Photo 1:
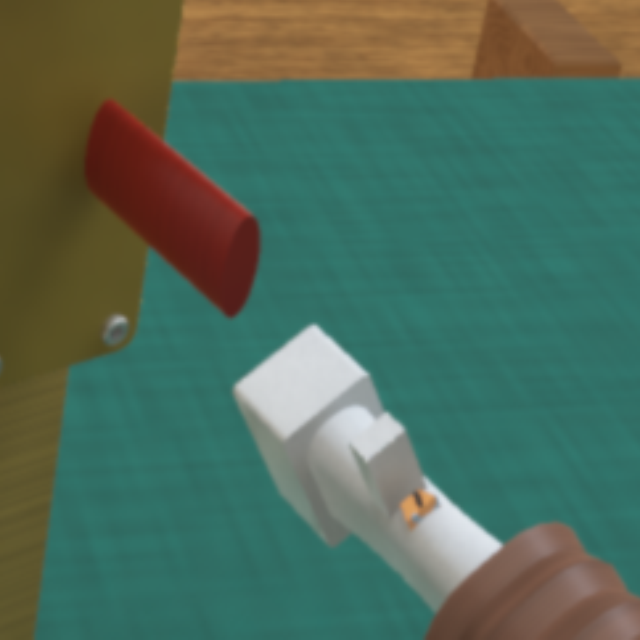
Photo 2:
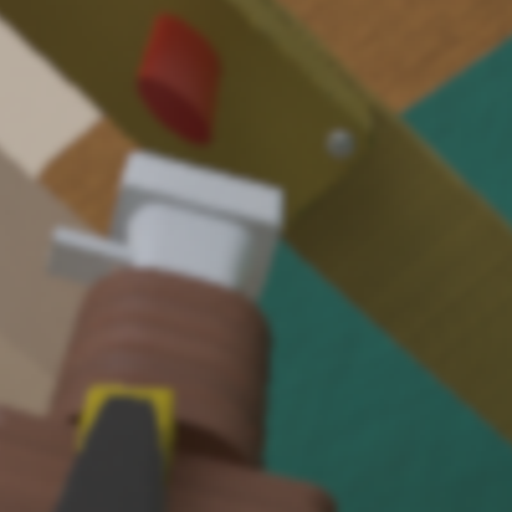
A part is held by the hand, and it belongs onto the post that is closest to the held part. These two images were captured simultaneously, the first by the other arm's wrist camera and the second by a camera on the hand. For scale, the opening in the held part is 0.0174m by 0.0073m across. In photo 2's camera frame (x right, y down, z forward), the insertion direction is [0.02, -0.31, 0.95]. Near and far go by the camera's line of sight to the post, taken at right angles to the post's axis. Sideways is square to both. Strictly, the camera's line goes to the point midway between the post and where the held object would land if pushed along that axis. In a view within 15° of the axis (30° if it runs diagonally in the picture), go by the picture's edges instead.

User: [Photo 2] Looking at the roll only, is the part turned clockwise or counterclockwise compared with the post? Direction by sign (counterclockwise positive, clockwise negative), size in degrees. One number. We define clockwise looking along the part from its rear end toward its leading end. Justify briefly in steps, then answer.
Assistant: Across its leading end, its midline runs from (122, 188) to (272, 228)
Matched to the post, that would run from (141, 158) to (252, 258)
So it's rolled about 30° counterclockwise
=> 30
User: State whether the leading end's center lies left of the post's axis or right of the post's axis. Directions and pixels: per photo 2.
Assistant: right
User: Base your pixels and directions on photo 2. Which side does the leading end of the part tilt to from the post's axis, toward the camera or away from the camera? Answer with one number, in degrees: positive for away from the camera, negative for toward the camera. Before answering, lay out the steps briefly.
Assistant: If it were straight, the part would be seen about 26° from end-on
It's seen about 28° from end-on
Its rear end leans 28 - 26 = 2° away from the camera, so its leading end points toward the camera
=> -2
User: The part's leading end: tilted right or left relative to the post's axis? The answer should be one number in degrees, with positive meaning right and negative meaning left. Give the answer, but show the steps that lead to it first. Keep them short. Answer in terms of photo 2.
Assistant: Leading end at (197, 209)
30 mm back along its center line: (177, 314)
If it were straight, that would be at (182, 308)
The difference has a component of 4.0 px left
At about 7.66 px/mm, that's 4.0 / 7.66 = 0.5 mm
Its rear end leans asin(0.5 / 30) = 1° that way, so its leading end points right
=> 1
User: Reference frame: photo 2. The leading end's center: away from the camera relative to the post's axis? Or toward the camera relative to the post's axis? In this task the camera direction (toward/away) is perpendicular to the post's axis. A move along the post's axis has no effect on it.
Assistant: away
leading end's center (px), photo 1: (296, 410)
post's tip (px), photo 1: (240, 267)
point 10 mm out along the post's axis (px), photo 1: (287, 308)
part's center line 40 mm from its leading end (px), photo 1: (515, 630)
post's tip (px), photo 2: (174, 111)
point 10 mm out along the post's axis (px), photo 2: (169, 135)
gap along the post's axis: 17.6 mm
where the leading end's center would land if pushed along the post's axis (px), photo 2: (204, 162)
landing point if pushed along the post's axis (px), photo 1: (214, 332)
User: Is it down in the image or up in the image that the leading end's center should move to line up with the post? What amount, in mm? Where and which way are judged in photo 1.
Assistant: up, 8.8 mm
